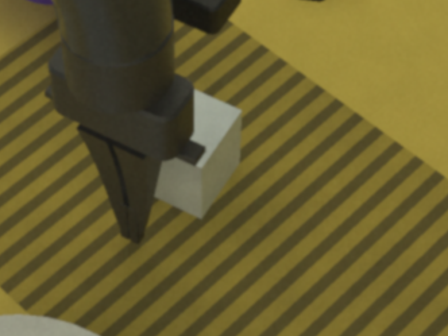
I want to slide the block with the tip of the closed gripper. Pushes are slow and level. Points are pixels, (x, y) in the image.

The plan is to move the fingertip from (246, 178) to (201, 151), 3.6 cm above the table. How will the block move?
It slides along with almost no turn.
